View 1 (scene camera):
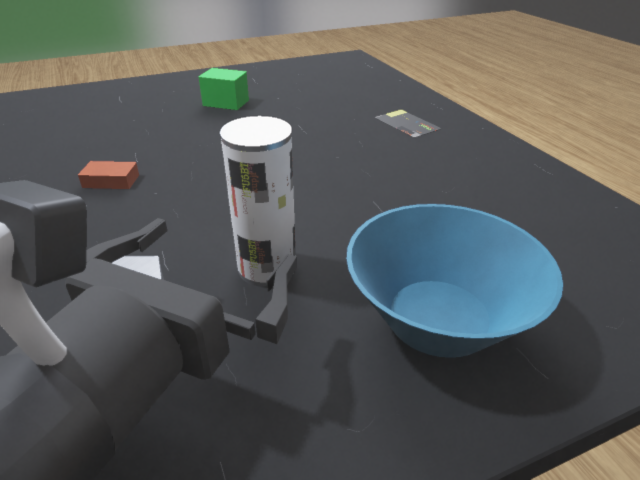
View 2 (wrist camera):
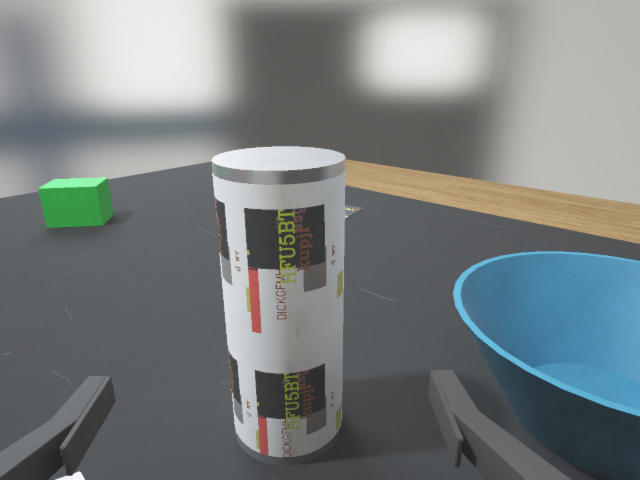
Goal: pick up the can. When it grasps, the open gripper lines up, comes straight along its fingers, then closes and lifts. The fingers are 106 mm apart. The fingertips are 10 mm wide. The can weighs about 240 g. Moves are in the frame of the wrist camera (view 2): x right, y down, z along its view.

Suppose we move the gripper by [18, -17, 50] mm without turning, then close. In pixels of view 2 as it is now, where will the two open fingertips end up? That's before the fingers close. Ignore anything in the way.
[205, 312] and [442, 309]

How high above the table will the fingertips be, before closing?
66 mm

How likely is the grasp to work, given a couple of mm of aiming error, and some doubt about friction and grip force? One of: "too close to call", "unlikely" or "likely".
too close to call

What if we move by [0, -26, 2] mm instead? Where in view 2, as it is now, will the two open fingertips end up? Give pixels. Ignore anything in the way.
[117, 309] and [427, 304]

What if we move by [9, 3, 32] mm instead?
[171, 370] and [431, 365]
